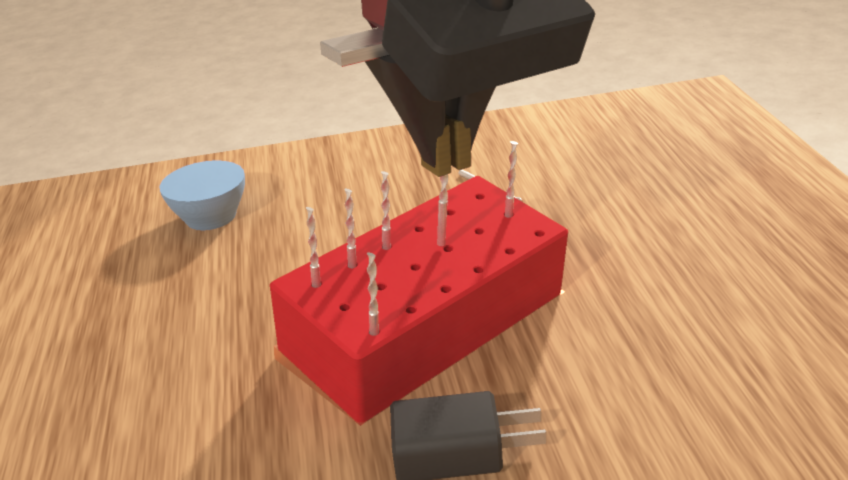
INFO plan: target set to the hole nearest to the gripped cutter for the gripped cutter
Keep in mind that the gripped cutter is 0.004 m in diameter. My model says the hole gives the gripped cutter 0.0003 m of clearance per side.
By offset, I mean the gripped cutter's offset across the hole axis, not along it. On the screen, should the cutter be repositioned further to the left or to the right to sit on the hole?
It should be repositioned further to the right.
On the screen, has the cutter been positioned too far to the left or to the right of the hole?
It has been positioned too far to the left.
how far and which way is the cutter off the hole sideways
3 mm left
